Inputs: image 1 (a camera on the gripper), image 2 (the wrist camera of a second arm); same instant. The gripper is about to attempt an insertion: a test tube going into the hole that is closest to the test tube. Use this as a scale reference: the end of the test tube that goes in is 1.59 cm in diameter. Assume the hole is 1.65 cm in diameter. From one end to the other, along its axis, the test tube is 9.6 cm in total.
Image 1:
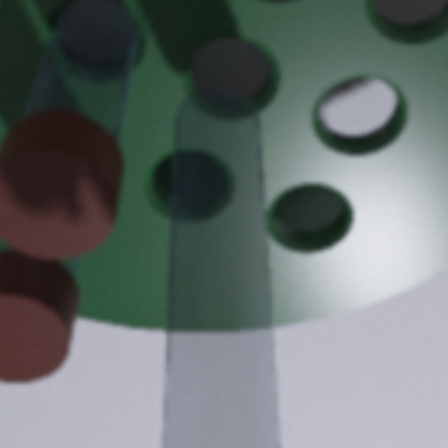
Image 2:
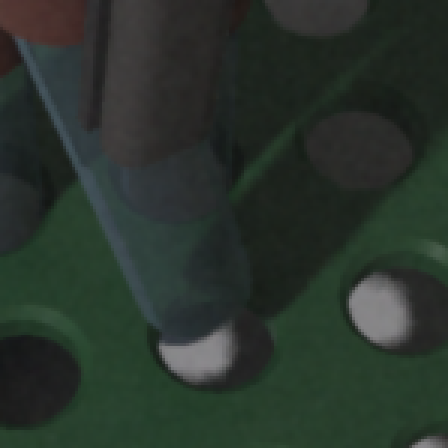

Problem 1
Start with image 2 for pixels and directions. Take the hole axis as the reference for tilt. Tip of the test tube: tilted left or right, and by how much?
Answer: Right by 9°

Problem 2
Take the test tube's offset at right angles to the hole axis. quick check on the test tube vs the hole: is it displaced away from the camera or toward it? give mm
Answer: away from the camera, 1 mm

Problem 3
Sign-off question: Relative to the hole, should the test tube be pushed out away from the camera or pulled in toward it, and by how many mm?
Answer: In toward the camera, 1 mm

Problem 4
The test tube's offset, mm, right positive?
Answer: -3 mm

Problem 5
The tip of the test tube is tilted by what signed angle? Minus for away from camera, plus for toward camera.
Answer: -7°

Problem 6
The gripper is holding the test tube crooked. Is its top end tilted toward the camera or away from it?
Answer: toward
